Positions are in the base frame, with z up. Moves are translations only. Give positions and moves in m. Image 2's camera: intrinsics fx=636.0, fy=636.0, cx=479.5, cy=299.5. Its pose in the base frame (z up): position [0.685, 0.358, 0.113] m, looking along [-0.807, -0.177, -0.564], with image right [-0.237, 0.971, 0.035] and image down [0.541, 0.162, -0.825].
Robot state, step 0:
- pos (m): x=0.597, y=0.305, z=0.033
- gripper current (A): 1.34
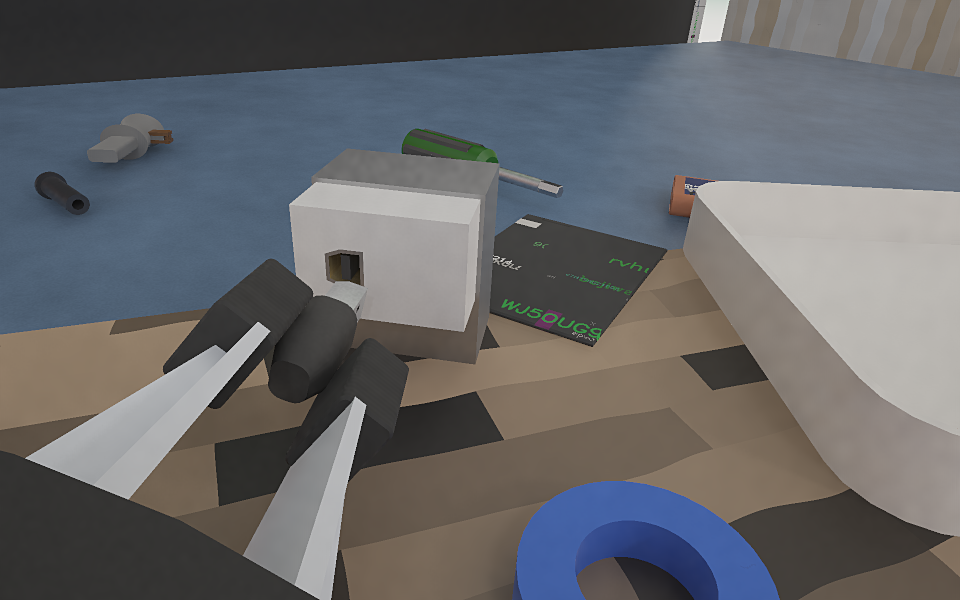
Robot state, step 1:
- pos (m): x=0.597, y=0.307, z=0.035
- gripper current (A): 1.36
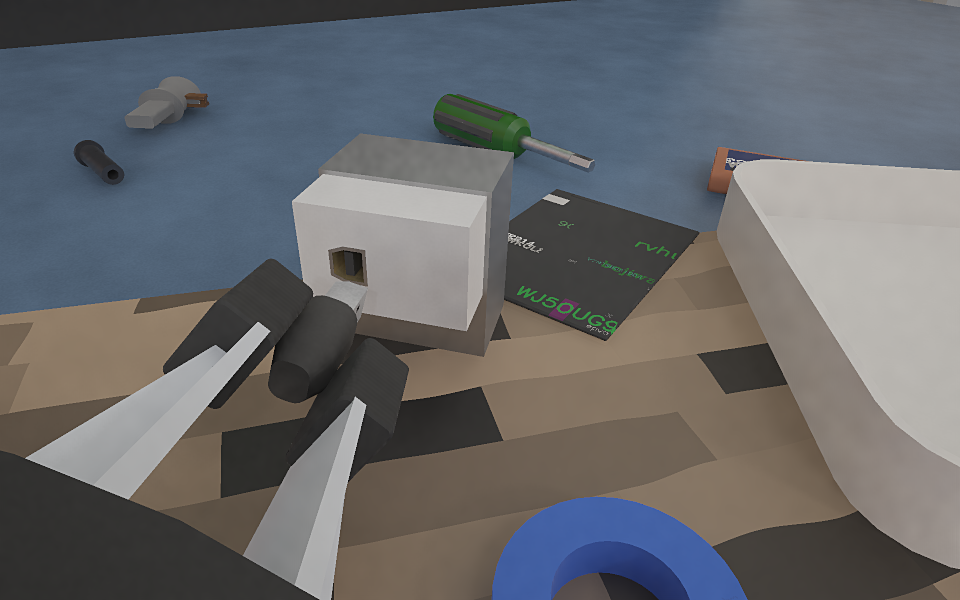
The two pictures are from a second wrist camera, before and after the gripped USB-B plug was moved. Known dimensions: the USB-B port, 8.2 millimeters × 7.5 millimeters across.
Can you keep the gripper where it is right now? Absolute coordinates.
x=0.597, y=0.307, z=0.035
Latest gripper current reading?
1.36 A
